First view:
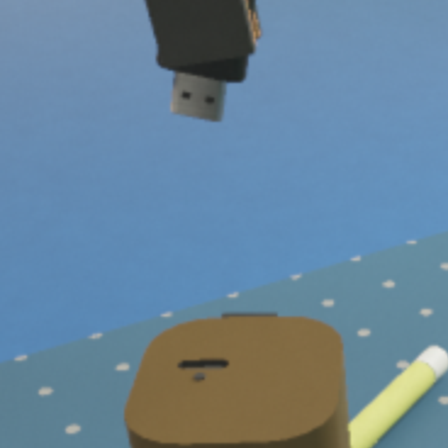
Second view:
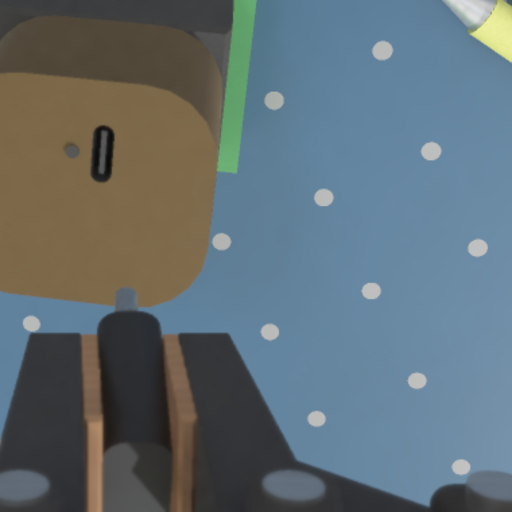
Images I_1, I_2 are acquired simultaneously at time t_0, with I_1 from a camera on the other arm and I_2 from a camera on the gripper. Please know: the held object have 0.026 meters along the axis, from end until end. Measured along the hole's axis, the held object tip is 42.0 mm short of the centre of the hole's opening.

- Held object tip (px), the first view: [196, 116]
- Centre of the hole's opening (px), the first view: [203, 364]
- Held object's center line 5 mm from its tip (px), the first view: [199, 85]
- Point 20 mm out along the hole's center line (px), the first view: [186, 262]
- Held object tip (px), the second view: [125, 314]
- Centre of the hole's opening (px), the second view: [102, 154]
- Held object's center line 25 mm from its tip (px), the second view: [135, 485]
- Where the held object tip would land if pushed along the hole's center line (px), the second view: [153, 182]
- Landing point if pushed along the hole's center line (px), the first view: [229, 341]

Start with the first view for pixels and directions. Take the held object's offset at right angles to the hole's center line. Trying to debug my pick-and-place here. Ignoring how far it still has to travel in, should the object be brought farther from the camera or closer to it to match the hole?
Closer

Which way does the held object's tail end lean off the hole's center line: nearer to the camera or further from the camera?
Further

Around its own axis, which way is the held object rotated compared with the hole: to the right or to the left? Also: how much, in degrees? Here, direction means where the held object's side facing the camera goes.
Right, 3°

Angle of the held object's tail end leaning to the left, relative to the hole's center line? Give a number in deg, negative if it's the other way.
-14

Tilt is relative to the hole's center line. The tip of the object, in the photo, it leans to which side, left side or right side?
left

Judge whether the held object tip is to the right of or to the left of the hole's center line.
Right
